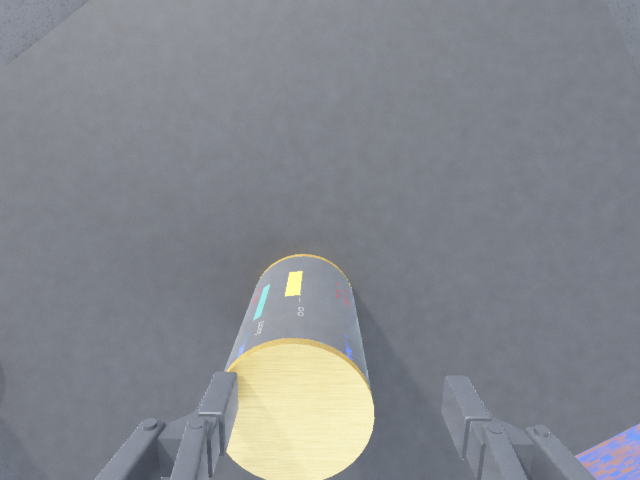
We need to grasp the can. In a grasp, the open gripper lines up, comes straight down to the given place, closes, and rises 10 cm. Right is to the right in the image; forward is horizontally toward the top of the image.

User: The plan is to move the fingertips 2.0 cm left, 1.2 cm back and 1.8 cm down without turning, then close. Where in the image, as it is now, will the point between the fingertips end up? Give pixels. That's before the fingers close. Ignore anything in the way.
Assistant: (293, 393)

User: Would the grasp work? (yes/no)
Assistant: yes

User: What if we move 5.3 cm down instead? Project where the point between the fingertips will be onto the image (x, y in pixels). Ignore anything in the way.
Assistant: (336, 332)

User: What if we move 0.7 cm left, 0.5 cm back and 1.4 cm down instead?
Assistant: (323, 384)

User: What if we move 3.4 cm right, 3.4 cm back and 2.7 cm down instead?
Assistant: (410, 423)

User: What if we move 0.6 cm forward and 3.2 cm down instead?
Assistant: (337, 341)

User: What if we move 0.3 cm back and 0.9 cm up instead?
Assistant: (341, 412)

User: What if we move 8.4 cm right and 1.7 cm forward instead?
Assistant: (558, 353)
